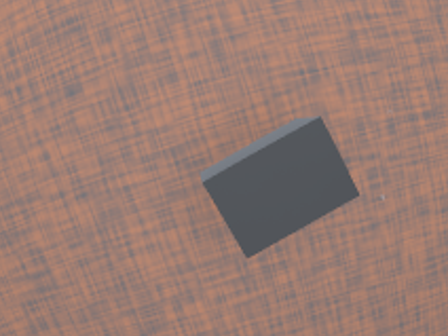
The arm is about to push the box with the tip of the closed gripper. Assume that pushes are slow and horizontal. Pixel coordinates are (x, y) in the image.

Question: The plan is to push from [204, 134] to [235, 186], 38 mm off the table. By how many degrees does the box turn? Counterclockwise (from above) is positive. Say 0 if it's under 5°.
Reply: 22
